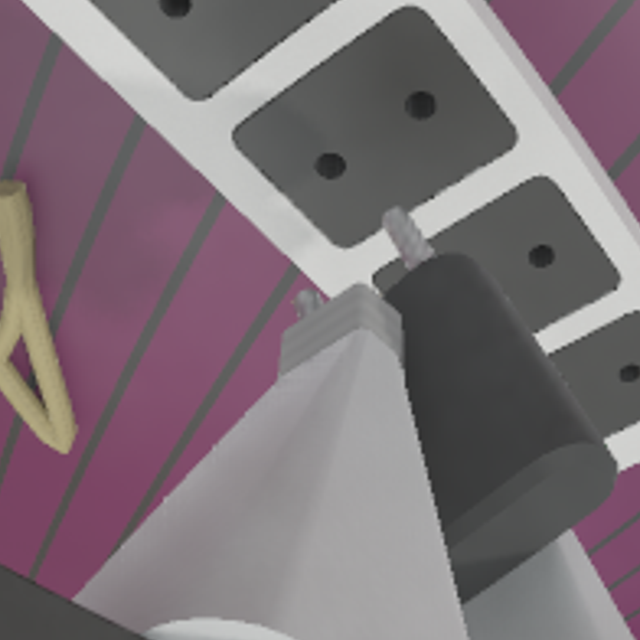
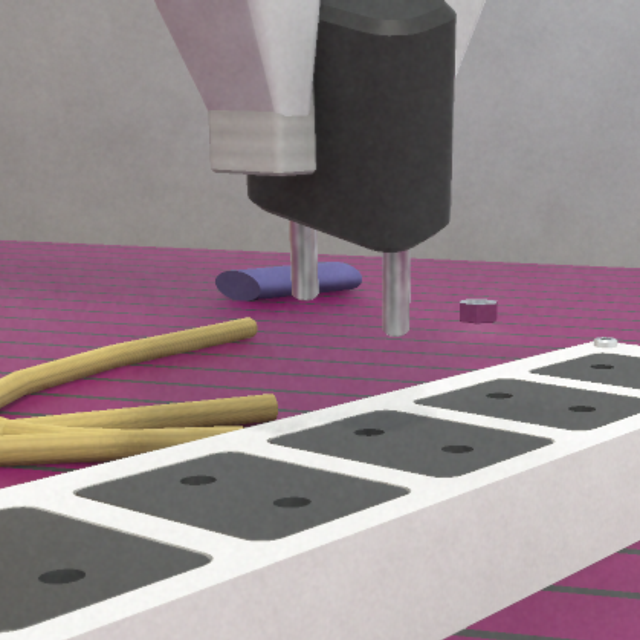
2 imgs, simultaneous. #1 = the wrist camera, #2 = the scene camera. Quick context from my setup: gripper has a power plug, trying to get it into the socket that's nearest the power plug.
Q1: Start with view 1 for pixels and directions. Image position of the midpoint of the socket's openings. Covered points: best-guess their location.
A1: [374, 136]

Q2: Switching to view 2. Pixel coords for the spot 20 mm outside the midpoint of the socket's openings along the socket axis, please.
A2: [412, 322]

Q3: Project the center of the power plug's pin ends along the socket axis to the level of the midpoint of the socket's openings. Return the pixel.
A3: [350, 438]

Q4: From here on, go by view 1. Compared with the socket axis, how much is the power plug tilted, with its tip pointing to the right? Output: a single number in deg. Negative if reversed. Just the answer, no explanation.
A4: -21

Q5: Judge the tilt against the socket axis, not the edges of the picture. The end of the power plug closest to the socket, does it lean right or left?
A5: It leans left.

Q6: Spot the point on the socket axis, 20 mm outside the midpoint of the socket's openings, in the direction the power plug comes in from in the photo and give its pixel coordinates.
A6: [373, 200]

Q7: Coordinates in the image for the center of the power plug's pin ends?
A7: [348, 257]

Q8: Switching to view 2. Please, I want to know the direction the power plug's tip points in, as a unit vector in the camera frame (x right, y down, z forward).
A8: [-0.07, 0.85, 0.53]

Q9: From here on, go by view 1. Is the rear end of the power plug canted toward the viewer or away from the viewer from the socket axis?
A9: away

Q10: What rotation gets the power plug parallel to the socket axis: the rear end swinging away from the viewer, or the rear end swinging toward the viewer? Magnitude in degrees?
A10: 3 degrees toward

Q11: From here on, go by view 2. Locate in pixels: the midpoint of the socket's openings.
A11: [412, 440]

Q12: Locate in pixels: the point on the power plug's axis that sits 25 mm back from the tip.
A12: [347, 173]

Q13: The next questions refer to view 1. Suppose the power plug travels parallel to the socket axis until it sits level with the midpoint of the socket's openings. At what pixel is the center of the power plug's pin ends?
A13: [353, 185]

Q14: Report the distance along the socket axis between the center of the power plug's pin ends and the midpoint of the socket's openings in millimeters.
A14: 21.2 mm

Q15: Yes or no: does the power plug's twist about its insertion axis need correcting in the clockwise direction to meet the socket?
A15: Yes

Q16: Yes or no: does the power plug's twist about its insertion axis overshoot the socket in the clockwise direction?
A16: No

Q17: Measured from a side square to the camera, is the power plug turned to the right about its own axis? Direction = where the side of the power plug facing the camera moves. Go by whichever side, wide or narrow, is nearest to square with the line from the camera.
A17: no

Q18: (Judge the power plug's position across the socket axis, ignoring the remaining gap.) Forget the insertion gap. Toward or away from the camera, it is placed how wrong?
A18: Too far away from the camera

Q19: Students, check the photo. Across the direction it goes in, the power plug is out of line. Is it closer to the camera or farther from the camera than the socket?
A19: Farther

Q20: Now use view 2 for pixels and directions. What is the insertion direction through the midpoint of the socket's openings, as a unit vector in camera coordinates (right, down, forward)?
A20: [-0.02, 0.98, 0.19]

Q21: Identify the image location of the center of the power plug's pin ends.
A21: [349, 313]
